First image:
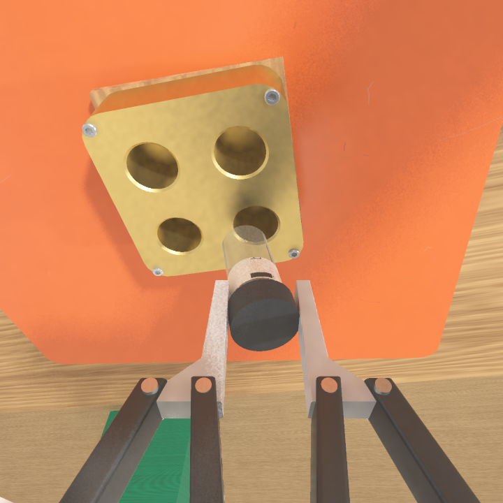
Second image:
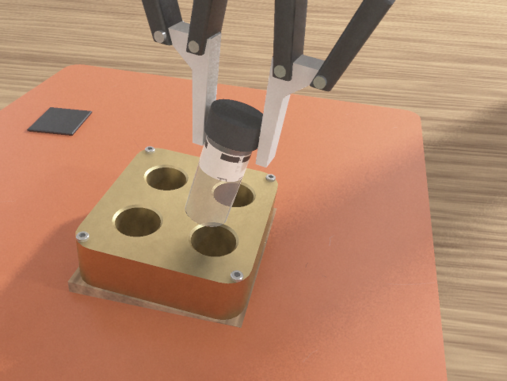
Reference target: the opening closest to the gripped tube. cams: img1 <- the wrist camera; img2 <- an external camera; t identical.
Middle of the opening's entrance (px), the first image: [255, 226]
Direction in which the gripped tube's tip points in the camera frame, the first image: [-0.16, -0.55, 0.82]
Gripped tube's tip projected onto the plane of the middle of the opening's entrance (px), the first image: [244, 226]
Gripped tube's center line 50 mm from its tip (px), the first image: [263, 318]
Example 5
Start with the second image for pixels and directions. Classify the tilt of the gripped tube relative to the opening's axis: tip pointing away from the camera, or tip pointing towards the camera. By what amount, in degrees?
Towards, 3°
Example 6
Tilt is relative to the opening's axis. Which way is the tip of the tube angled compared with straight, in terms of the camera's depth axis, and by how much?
Toward the camera, 3°
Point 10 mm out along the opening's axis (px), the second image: [215, 223]
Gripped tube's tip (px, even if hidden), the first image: [244, 243]
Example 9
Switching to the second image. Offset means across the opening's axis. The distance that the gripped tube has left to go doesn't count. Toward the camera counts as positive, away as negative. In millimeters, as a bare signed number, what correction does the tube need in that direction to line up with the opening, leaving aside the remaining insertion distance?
2.2
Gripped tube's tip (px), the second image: [205, 213]
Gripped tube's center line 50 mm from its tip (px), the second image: [237, 121]
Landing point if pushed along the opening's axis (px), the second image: [203, 234]
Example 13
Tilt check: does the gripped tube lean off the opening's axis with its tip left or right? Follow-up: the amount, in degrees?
Left, 11°
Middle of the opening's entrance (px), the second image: [213, 238]
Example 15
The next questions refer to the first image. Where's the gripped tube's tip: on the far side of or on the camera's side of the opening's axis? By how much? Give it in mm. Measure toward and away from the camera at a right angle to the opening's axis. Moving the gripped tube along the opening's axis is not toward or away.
0.0 mm
